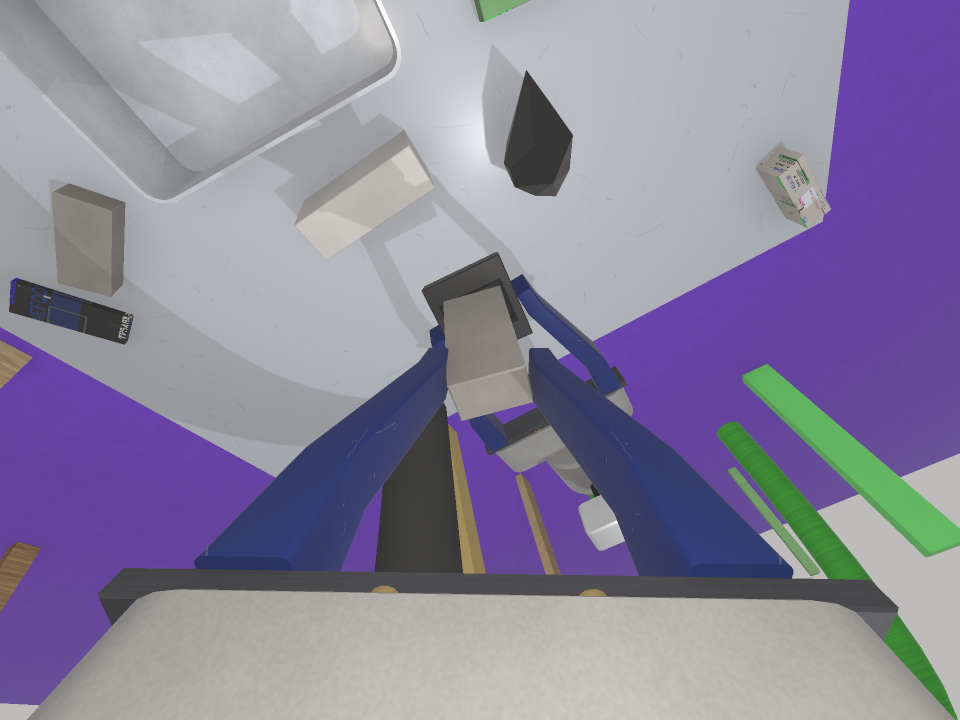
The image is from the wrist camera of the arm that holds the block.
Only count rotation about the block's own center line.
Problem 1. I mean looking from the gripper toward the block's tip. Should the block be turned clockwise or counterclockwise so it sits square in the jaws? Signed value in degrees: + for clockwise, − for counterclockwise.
+14

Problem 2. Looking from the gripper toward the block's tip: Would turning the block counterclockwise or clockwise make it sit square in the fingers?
Clockwise

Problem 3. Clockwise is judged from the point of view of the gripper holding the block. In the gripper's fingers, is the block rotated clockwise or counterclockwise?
Counterclockwise

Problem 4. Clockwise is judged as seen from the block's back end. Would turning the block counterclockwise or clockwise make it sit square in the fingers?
Clockwise
